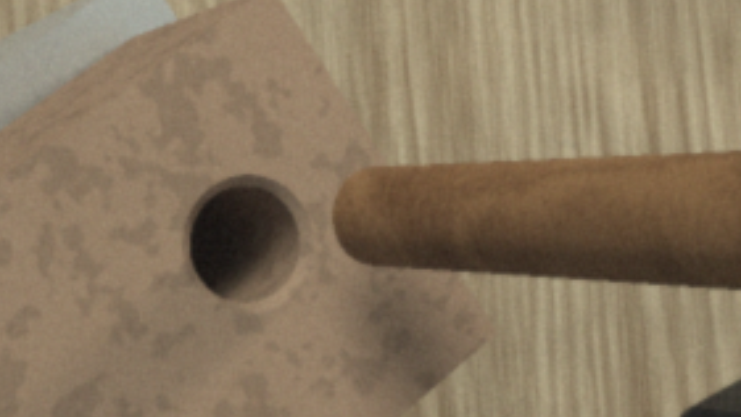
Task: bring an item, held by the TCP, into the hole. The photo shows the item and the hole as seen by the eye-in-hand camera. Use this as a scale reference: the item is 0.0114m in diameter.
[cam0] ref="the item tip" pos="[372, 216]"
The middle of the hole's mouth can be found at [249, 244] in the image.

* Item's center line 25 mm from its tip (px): [495, 217]
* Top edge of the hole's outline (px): [250, 185]
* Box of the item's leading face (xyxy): [335, 173, 408, 258]
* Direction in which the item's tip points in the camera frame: [-0.47, 0.01, 0.88]

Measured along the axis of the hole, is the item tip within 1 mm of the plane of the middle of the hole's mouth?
No
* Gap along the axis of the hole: 13.2 mm
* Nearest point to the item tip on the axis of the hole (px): [289, 246]
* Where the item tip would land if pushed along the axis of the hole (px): [327, 216]

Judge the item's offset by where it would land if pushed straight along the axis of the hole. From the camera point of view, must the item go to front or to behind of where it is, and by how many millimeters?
To front, 10.2 mm

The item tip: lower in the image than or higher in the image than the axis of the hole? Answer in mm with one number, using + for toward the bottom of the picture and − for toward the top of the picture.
-3.6

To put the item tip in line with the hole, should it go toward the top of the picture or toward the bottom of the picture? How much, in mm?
3.6 mm down

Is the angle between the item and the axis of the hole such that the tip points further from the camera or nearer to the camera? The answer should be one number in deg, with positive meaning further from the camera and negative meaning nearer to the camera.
-5
